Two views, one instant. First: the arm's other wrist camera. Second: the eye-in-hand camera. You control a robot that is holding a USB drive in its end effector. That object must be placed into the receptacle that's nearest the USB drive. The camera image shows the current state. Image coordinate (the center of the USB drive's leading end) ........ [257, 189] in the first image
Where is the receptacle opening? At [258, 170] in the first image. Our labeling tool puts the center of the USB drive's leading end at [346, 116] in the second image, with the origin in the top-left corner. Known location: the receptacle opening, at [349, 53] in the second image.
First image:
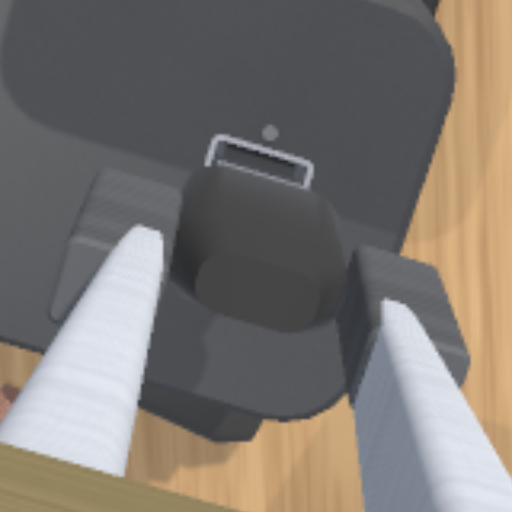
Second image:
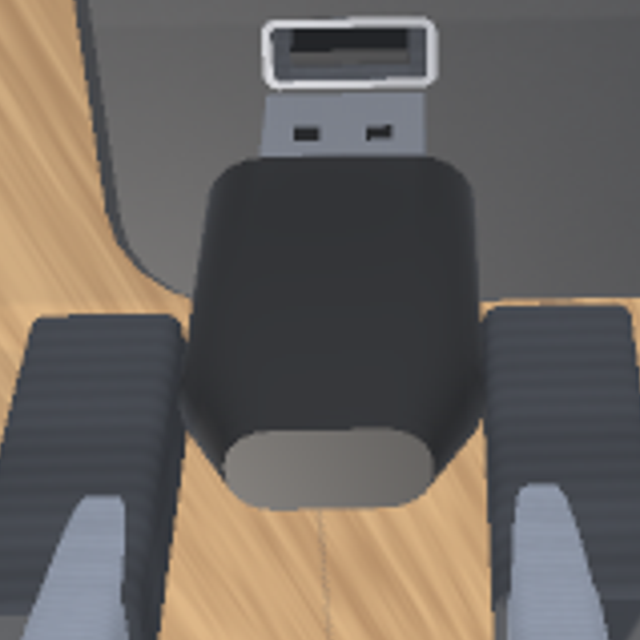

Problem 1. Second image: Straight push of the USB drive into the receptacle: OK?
Yes. It's lined up and straight, so guide it straight in.
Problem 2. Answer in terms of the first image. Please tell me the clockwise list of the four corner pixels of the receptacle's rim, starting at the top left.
[218, 138], [309, 166], [297, 201], [207, 174]
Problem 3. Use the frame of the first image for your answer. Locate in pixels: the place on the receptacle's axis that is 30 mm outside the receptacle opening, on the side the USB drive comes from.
[255, 237]
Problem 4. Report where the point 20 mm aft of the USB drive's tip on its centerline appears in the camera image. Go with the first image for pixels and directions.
[257, 237]
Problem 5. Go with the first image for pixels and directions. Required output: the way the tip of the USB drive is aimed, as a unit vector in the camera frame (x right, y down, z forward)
[0.00, -0.18, 0.98]
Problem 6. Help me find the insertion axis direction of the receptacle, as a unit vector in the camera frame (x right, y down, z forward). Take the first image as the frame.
[0.01, -0.17, 0.98]
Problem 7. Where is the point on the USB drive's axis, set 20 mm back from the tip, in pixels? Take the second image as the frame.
[338, 278]
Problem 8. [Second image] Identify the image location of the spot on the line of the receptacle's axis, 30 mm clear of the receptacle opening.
[342, 284]
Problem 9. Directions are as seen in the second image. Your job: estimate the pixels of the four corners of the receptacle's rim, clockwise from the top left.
[269, 28], [426, 25], [427, 78], [273, 81]
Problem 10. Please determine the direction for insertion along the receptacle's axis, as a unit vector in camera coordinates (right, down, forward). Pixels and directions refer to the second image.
[-0.05, -0.60, 0.80]
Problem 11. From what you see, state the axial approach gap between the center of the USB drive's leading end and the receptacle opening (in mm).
9.4 mm
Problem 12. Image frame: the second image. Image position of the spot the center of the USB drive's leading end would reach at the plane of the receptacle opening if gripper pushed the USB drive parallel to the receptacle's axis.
[348, 53]
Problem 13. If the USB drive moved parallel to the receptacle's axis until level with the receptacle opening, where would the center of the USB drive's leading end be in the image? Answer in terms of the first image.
[258, 170]
